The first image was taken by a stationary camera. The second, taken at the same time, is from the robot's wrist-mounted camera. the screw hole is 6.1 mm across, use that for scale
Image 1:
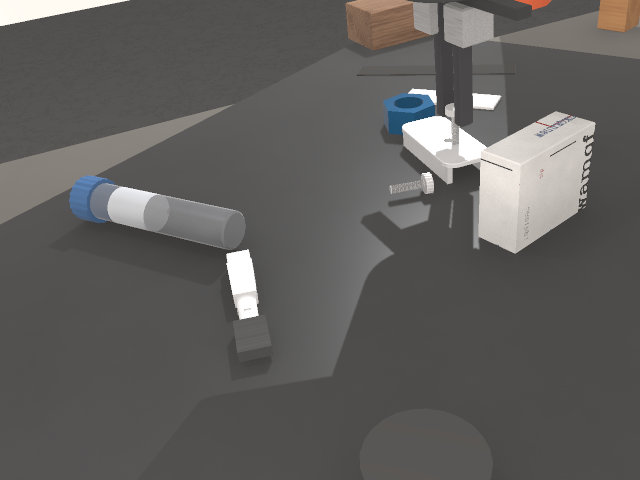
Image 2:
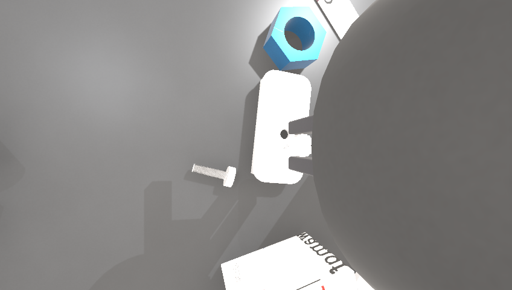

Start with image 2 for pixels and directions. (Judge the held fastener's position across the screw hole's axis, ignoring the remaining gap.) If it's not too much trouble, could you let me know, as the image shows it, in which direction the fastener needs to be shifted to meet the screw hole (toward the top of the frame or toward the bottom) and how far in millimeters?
Toward the top of the frame, 6.4 mm

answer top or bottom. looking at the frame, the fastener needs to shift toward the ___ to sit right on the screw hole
top

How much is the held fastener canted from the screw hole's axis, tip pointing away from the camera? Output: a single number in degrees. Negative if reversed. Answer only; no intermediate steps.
1
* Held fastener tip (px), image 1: (455, 143)
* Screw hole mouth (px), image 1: (449, 140)
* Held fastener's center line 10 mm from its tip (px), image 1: (455, 128)
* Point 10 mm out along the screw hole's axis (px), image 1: (449, 125)
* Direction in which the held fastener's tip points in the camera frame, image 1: [0.11, 0.82, 0.56]
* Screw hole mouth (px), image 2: (284, 134)
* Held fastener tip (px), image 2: (285, 144)
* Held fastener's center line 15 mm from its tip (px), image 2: (295, 145)
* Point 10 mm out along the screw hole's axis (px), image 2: (291, 133)
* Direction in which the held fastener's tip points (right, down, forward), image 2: [-0.24, -0.02, 0.97]
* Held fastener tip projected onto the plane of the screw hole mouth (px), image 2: (285, 144)
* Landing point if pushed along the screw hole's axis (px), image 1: (455, 143)

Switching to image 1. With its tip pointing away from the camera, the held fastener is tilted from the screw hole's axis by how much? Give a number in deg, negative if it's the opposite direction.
1

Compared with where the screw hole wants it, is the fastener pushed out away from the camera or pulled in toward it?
Pulled in

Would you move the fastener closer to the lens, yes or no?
No
